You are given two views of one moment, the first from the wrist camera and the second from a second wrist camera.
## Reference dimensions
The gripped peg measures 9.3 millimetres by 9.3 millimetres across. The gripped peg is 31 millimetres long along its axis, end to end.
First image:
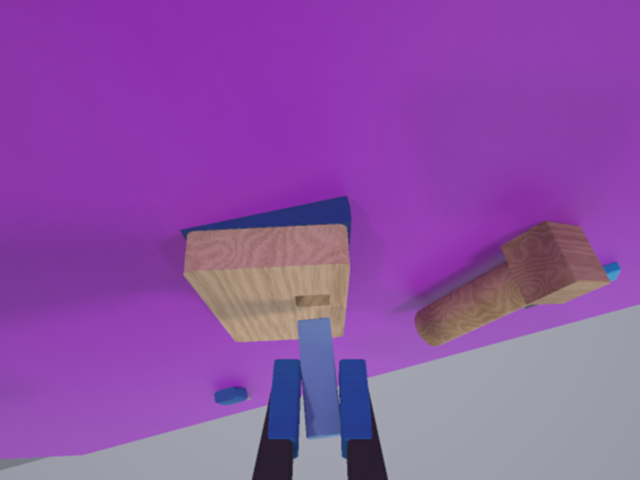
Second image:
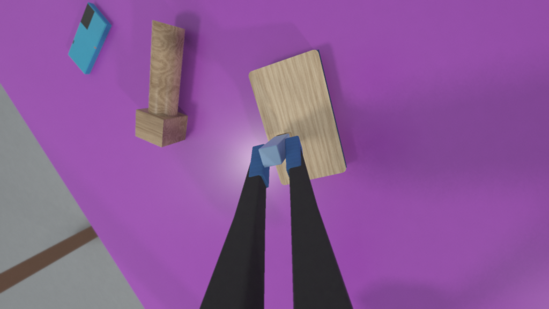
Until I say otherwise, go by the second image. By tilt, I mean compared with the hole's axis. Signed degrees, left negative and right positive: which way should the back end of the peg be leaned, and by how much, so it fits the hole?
+3°
